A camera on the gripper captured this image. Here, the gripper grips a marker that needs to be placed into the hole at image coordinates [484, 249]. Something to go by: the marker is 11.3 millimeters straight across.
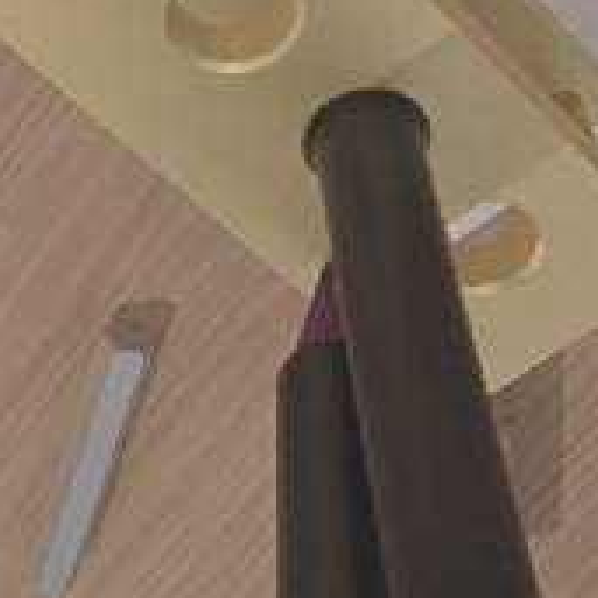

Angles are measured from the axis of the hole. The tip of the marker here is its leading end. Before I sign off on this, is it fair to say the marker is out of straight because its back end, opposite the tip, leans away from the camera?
No

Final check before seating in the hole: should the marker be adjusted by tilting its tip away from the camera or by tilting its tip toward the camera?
It should be adjusted by tilting its tip 7° toward the camera.

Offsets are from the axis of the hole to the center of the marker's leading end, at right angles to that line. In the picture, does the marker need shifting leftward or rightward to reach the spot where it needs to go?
It needs shifting rightward.

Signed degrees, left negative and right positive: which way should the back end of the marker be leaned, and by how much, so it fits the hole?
+4°
